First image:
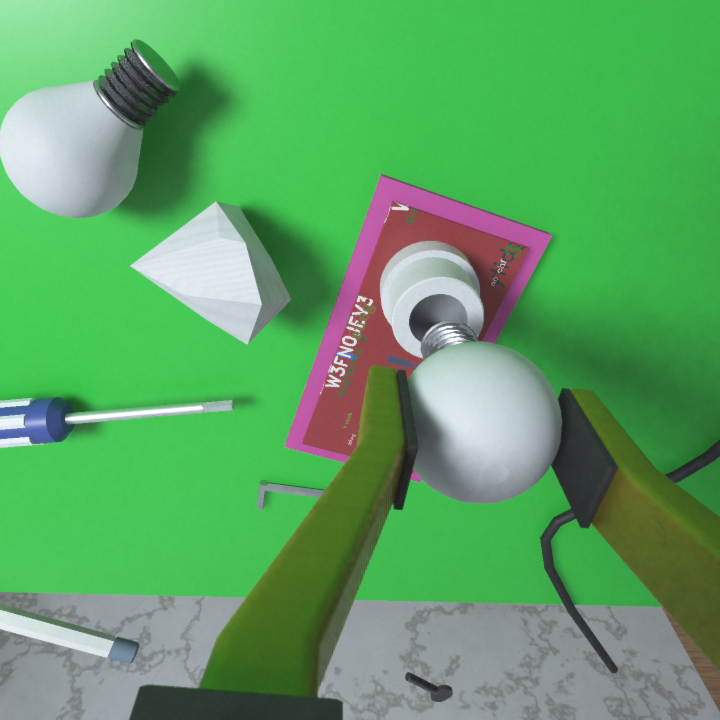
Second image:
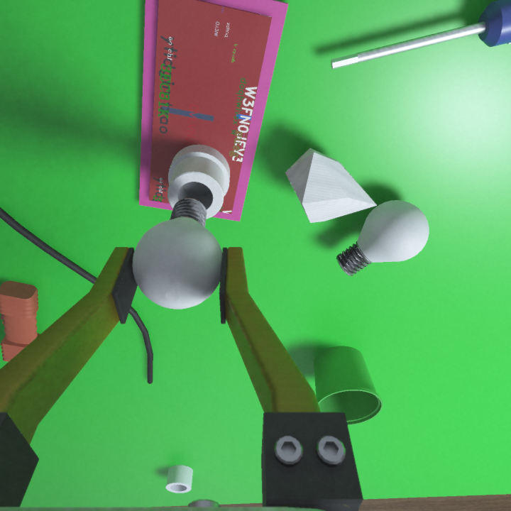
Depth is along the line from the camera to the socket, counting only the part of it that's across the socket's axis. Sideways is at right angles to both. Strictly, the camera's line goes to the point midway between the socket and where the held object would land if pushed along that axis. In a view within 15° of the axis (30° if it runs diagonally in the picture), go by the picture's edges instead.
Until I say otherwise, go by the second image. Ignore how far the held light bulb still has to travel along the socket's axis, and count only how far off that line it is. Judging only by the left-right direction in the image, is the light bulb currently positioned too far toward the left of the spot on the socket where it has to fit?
Yes
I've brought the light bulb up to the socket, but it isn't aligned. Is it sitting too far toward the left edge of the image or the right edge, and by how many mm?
The left edge, 1.0 mm
